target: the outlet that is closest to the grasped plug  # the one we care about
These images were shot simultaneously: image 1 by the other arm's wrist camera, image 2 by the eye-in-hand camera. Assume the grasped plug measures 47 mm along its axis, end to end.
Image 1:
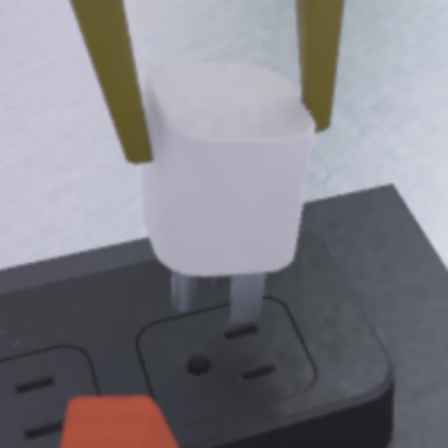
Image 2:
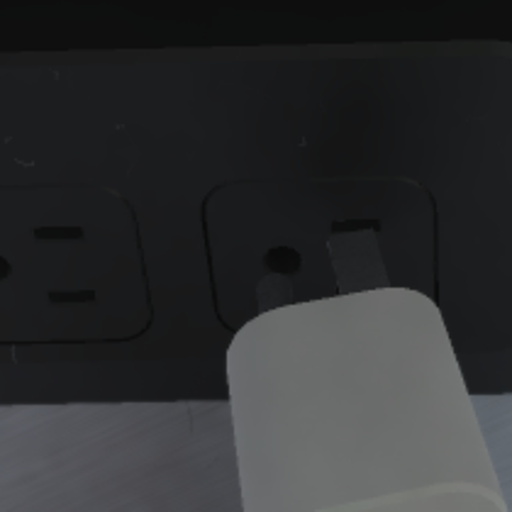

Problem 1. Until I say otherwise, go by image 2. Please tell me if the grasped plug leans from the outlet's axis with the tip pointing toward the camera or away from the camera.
away

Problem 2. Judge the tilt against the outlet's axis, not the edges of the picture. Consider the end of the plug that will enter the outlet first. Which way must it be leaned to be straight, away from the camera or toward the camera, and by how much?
Toward the camera, 3°

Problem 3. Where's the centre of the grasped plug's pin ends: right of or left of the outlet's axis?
left

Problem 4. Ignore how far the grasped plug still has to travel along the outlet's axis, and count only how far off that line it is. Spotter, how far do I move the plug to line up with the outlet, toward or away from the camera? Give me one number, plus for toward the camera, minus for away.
-6.7 mm

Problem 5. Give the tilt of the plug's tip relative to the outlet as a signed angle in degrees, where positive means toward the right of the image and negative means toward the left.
-12°

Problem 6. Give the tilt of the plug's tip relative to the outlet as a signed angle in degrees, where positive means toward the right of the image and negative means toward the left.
-12°
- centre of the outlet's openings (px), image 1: x=225, y=357
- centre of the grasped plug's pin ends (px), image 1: x=211, y=303
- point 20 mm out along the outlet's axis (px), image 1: x=213, y=288
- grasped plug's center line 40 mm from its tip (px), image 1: x=227, y=132
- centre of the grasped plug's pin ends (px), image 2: x=315, y=276
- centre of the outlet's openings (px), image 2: x=322, y=261
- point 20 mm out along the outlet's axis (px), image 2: x=314, y=369
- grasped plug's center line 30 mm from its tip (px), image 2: x=356, y=456
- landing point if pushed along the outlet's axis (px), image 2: x=319, y=226
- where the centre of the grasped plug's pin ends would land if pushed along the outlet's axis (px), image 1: x=217, y=336

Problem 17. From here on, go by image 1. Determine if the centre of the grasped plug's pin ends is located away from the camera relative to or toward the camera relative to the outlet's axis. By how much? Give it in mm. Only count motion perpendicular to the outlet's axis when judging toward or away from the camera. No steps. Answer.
away, 6.6 mm

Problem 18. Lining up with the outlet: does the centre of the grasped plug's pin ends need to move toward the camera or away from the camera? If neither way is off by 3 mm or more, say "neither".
toward
